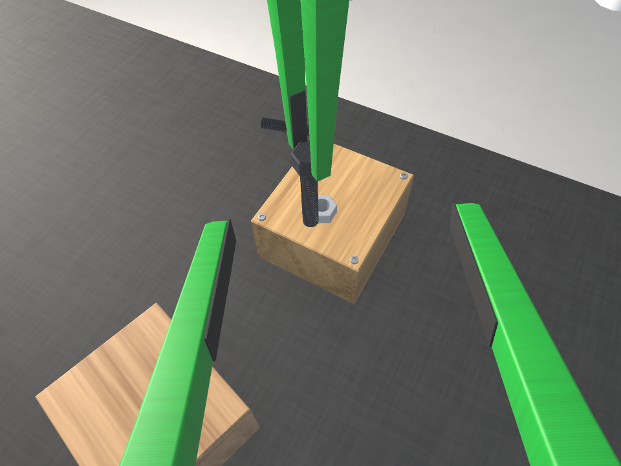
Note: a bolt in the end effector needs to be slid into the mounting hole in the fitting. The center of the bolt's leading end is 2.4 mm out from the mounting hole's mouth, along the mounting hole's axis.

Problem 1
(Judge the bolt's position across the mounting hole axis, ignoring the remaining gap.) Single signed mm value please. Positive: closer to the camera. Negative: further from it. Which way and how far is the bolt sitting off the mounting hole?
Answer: 13.8

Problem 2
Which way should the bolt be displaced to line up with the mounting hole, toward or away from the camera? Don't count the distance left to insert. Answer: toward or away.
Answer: away

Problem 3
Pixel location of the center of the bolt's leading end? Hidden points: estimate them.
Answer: (310, 221)

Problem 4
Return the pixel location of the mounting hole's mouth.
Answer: (321, 205)

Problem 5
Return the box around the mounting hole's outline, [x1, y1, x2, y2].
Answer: [313, 198, 329, 211]

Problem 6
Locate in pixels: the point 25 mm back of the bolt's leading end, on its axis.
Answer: (309, 196)

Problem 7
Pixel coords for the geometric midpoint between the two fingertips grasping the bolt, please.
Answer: (309, 161)

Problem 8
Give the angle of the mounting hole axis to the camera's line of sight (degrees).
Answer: 36

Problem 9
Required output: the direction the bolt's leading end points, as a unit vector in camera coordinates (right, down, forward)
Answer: [0.02, 0.55, 0.84]

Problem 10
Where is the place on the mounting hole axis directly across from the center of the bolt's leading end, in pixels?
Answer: (321, 202)

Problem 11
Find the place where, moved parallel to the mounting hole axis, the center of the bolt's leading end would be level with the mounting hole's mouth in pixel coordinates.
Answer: (310, 223)
